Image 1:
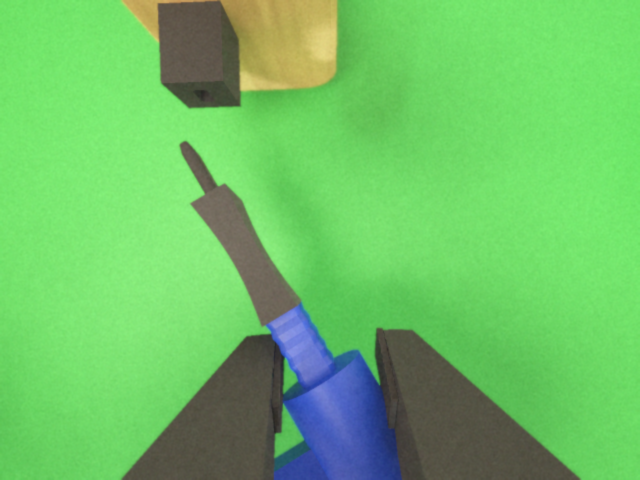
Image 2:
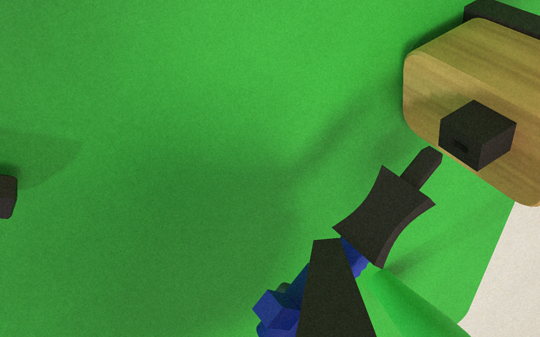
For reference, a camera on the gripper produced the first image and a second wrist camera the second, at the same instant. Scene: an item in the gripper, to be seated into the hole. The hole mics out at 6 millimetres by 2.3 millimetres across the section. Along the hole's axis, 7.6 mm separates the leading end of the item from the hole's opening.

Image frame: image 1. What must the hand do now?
Tilt the item's back end 27° left and 13° away from the camera, pivoting on its tip. Twist it 3° counterclockwise, as seen from its back end. Shift the item 3 mm right and 1 mm towards the camera. Then guide it straight in.
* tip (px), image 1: x=185, y=145
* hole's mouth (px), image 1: x=204, y=96
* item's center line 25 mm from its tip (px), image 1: x=266, y=283
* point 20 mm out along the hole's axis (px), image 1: x=208, y=224
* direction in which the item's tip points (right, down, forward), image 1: [-0.51, -0.86, 0.06]
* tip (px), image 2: x=436, y=150
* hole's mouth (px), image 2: x=458, y=145
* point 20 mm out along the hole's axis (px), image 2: x=395, y=184
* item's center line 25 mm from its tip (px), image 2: x=370, y=231
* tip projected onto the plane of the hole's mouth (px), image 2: x=459, y=135
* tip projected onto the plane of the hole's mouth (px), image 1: x=184, y=96

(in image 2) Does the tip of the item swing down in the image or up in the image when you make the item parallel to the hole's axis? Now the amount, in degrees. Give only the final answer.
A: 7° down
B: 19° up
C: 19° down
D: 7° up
C

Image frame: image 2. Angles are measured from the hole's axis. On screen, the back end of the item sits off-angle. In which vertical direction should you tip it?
Up
